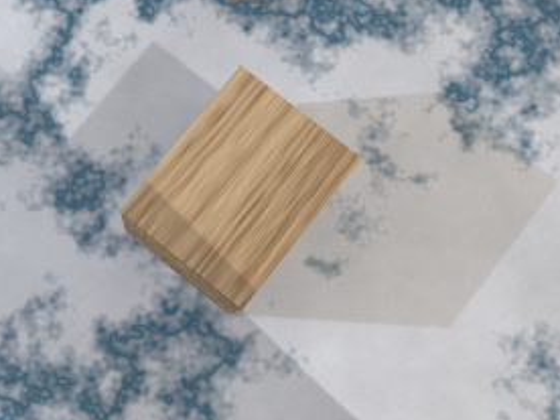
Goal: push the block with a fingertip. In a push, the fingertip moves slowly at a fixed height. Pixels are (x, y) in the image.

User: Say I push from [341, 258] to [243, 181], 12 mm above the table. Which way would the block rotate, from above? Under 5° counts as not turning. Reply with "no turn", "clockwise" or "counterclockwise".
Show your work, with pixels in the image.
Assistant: In the image, it goes mostly left.
The center of mass is at [233, 198]. Projected to the push's height, it's at [230, 205].
The push's line passes above the center of mass.
Pushing left, above the center of mass, turns it counterclockwise.
Answer: counterclockwise
